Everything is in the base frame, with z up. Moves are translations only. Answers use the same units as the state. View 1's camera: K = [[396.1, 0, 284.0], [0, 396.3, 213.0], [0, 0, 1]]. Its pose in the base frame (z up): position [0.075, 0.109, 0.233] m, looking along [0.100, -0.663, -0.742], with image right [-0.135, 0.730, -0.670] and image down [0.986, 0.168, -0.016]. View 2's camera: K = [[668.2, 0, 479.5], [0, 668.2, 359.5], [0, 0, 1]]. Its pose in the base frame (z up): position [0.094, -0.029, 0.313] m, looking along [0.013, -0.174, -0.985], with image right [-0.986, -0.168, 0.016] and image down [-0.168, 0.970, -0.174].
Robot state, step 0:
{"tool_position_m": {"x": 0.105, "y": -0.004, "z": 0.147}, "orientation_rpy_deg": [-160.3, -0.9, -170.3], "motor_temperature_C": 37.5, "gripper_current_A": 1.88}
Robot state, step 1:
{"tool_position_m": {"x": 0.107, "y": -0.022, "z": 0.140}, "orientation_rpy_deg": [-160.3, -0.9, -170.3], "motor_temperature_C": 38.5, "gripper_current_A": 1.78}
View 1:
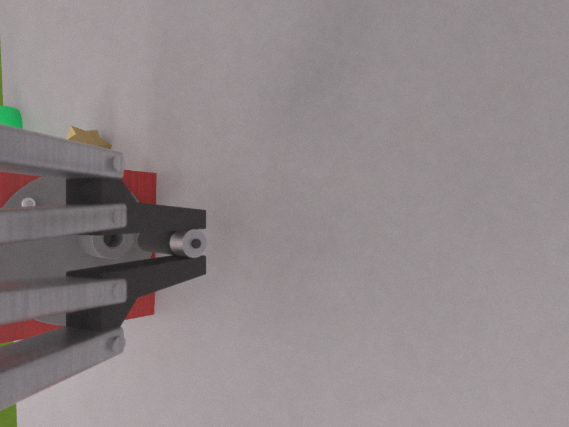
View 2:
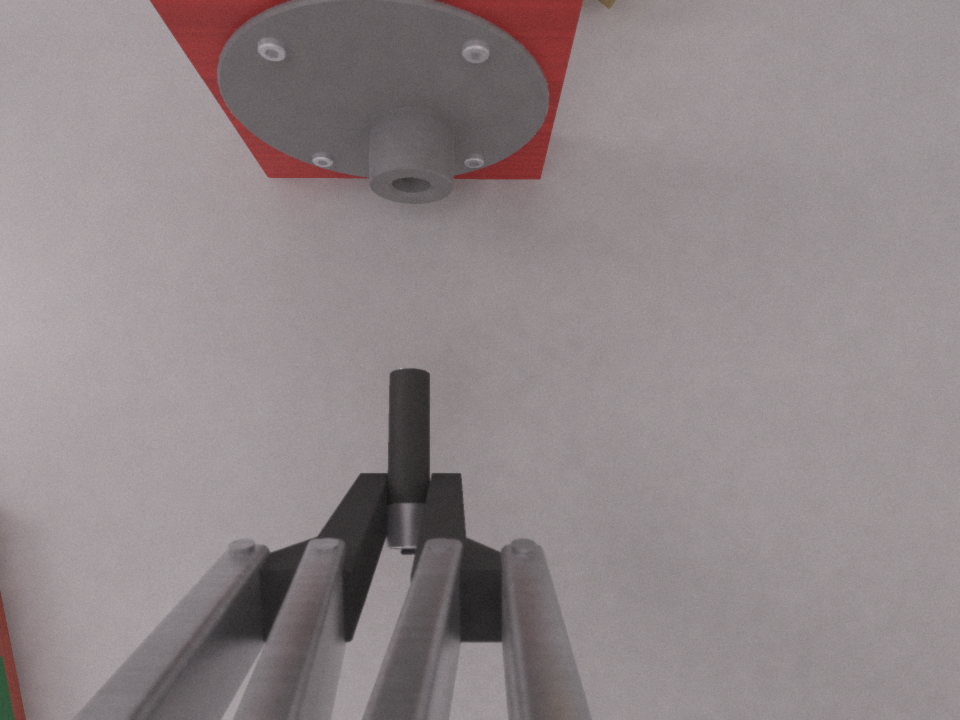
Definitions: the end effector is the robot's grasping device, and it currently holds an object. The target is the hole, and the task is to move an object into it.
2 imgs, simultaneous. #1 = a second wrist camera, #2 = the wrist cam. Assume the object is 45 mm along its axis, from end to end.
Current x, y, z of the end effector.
{"x": 0.107, "y": -0.022, "z": 0.140}
